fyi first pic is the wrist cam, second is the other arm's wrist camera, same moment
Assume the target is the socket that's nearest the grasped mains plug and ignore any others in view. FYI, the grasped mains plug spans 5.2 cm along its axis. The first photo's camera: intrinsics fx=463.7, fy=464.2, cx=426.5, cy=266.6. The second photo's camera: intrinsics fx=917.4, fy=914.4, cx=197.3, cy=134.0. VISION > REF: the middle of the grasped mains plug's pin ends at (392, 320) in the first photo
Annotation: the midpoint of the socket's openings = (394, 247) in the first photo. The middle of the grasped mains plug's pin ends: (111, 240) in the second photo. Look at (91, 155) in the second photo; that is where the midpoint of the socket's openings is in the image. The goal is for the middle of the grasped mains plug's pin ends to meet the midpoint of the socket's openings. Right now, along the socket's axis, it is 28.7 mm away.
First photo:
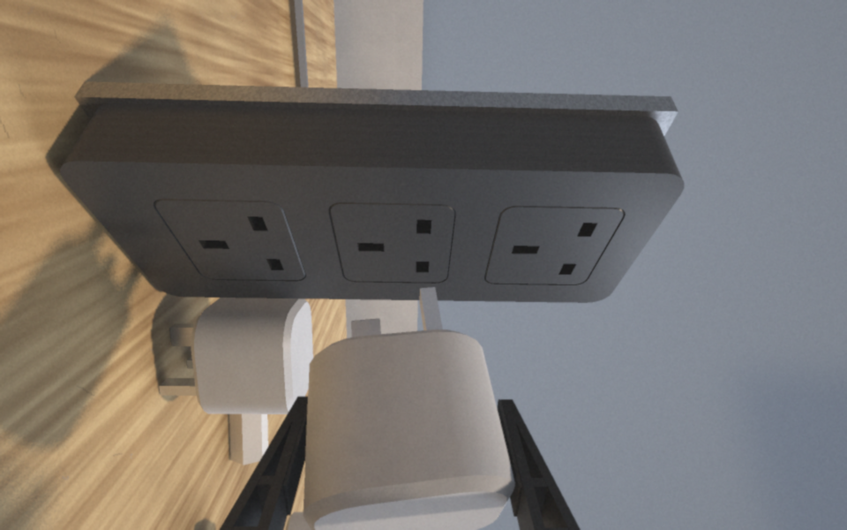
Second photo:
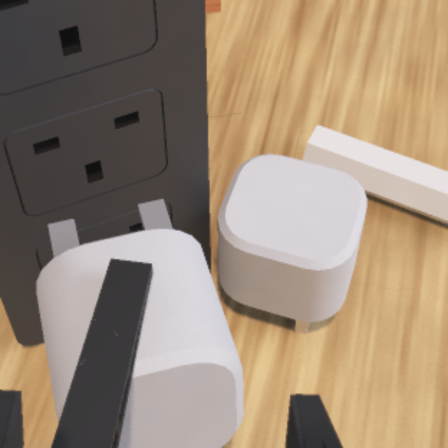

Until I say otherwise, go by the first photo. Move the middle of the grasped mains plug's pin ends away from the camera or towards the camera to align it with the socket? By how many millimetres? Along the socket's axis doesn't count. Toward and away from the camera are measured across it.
Away, 4.0 mm

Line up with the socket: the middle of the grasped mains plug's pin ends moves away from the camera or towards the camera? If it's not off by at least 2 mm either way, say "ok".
Away

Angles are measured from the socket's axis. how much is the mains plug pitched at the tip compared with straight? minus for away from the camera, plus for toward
-8°

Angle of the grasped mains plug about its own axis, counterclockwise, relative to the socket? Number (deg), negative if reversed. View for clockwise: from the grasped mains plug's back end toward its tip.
-1

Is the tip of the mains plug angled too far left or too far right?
Too far left

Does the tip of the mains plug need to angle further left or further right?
Further right
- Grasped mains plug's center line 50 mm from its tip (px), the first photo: (411, 511)
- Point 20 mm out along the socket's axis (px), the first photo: (391, 300)
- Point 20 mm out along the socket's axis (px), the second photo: (115, 211)
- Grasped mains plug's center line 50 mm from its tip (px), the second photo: (154, 415)
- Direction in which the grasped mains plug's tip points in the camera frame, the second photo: [-0.25, -0.66, 0.71]
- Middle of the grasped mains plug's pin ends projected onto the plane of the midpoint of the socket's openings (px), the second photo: (76, 158)
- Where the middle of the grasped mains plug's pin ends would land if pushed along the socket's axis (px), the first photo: (396, 240)
